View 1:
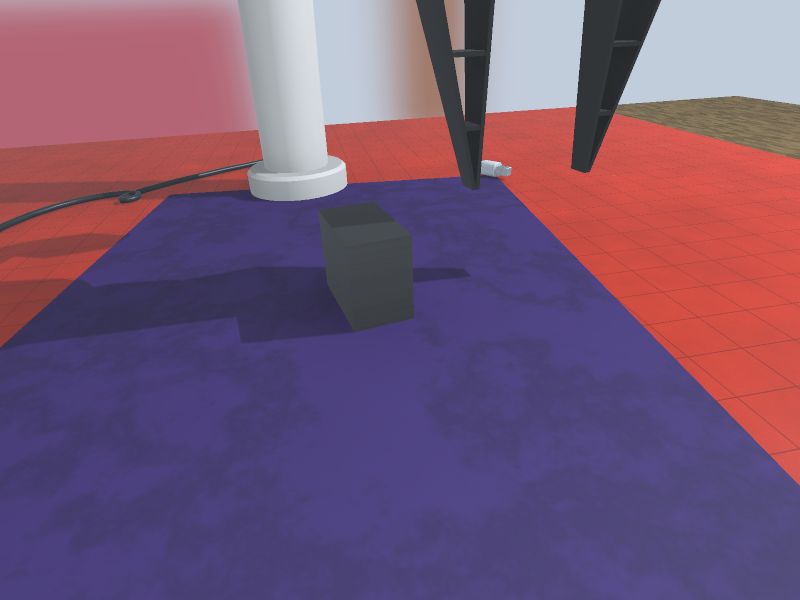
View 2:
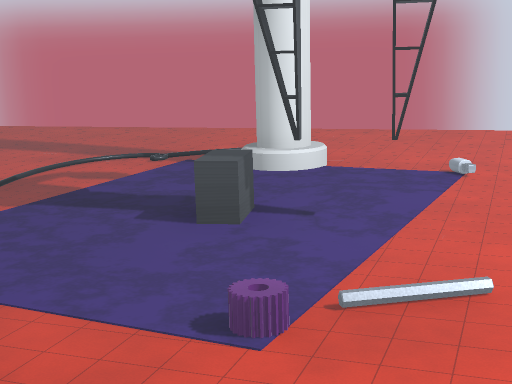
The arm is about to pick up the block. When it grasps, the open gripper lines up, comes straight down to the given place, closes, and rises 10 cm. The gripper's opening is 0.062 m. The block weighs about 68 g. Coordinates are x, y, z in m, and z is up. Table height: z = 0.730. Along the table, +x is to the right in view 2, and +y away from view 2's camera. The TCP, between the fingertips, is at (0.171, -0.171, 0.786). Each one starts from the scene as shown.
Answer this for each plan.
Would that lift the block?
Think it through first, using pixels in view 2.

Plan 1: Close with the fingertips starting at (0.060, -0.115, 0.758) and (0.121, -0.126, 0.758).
Open fingertips: (191, 171) and (271, 171)
Their height above the table: 0.028 m
Way in: clear.
The fingers overlap it by 0.016 m from their tips.
Width at the pads: 0.030 m
Once gripped, the pads press on it head-on.
Weight: about 68 g
Center of mass: (225, 185), 0.025 m horizontally from the middle of where it's gripped
The pads can hold that.
Answer: Yes.

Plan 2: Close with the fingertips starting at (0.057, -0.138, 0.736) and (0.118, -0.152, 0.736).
Open fingertips: (187, 206) and (268, 208)
Their height above the table: 0.006 m
Way in: clear.
The fingers overlap it by 0.039 m from their tips.
Width at the pads: 0.031 m
Once gripped, the pads press on it head-on.
Weight: about 68 g
Center of mass: (225, 185), 0.000 m horizontally from the middle of where it's gripped
The pads can hold that.
Answer: Yes.
